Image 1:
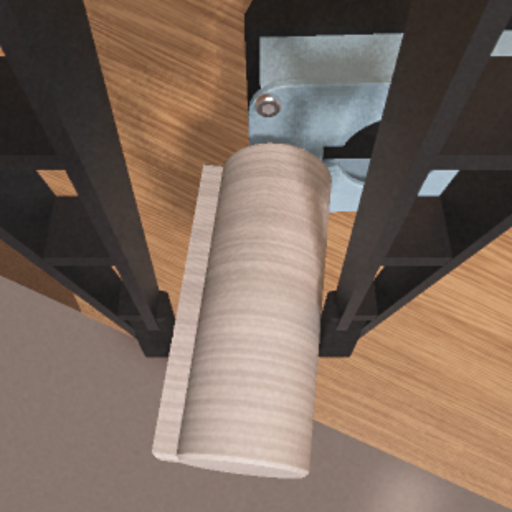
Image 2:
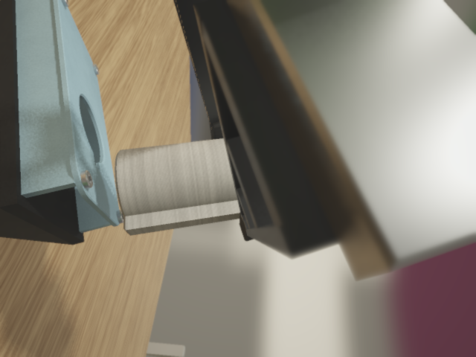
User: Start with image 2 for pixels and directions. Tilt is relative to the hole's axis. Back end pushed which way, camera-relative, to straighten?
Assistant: Away from the camera.
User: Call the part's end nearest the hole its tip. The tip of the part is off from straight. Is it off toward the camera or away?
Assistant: away
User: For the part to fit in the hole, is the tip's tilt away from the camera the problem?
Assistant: Yes
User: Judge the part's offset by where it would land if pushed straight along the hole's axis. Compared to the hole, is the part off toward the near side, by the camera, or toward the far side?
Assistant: Toward the near side, 23 mm.
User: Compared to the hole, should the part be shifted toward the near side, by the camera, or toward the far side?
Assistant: Toward the far side, 23 mm.
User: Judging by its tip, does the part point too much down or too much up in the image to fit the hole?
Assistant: up
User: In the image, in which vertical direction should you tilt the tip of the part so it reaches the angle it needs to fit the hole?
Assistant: Down
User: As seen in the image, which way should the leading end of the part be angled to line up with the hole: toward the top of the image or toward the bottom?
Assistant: bottom
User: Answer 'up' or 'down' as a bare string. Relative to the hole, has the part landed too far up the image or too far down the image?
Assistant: down
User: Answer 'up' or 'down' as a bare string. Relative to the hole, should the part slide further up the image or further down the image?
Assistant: up
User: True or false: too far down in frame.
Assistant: True
